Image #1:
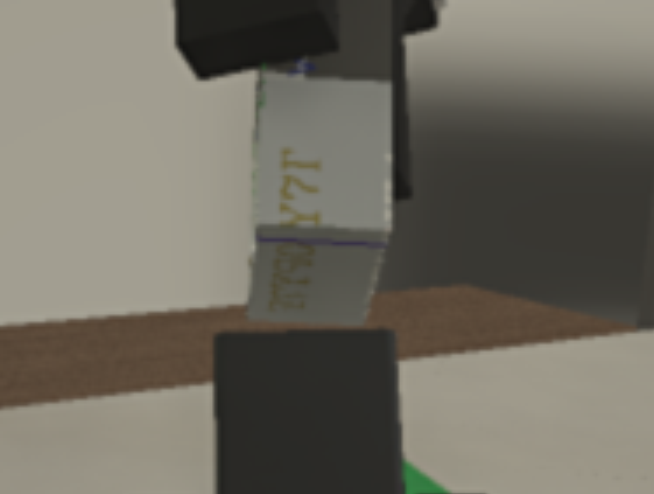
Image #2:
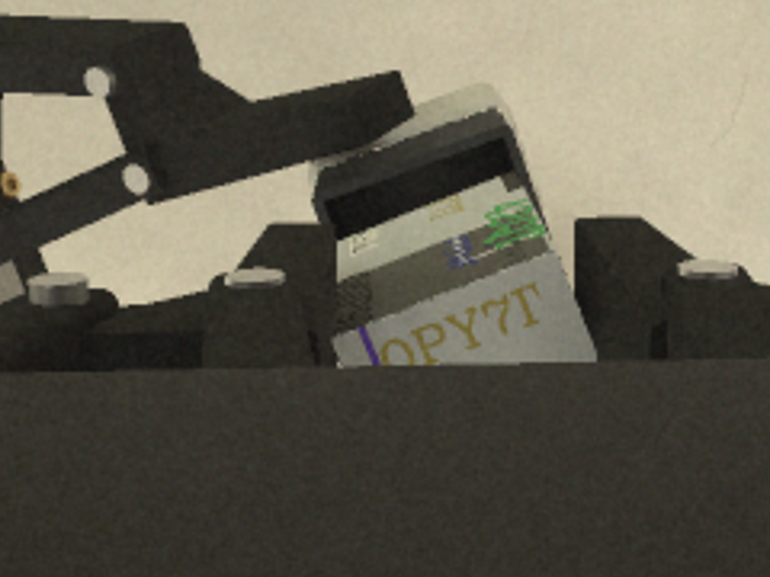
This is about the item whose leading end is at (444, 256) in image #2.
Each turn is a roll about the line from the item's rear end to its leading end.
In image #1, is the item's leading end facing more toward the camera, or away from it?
toward
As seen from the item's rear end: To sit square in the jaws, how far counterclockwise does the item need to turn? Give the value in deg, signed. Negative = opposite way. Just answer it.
-21.2
